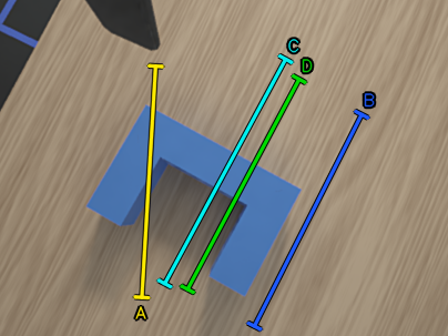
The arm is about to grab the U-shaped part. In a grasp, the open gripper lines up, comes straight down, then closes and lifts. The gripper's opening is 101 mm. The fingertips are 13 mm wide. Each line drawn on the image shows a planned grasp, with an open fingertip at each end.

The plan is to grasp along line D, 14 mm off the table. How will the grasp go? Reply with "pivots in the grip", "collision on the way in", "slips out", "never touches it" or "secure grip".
secure grip
